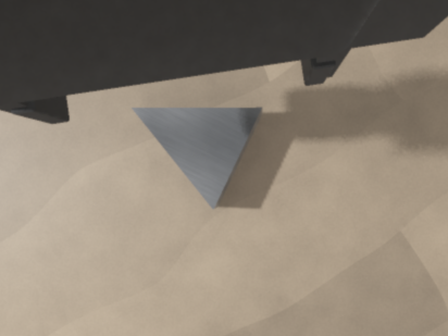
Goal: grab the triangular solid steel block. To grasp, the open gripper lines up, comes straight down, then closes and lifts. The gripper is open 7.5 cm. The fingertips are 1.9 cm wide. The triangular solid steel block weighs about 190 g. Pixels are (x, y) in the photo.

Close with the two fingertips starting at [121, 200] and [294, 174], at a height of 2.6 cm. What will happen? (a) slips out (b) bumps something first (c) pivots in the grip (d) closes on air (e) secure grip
d
